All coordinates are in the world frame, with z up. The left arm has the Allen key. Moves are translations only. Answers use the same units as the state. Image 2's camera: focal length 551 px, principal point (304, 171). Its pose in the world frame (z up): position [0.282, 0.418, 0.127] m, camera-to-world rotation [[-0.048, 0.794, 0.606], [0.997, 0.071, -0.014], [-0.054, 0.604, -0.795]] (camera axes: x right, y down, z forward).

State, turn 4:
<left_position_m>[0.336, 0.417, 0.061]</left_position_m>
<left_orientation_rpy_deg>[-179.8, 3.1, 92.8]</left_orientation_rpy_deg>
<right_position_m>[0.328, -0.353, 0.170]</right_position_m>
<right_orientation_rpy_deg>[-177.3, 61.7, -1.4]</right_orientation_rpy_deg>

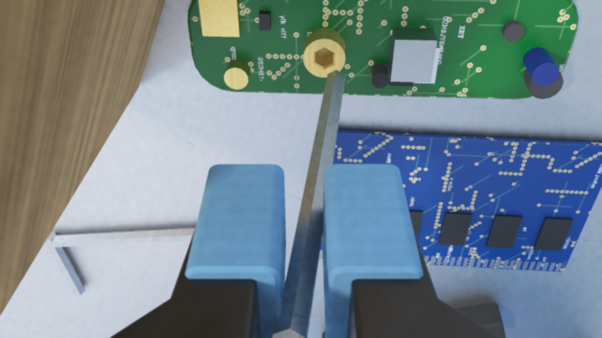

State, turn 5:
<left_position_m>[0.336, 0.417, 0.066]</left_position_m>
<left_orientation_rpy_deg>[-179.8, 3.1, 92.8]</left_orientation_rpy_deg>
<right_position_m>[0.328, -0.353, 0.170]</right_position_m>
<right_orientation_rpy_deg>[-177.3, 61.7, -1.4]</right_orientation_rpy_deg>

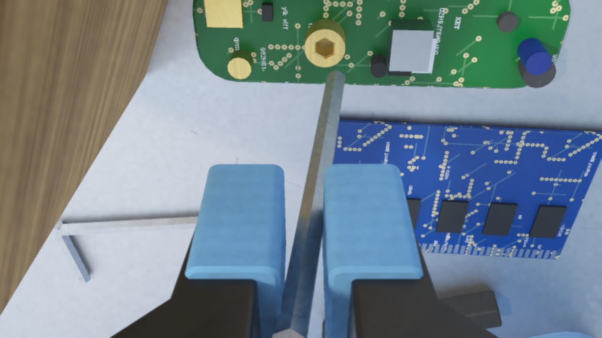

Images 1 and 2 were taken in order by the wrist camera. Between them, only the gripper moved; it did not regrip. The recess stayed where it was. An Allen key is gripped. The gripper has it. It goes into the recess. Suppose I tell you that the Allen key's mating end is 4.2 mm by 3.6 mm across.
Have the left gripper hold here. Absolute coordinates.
[0.336, 0.417, 0.066]
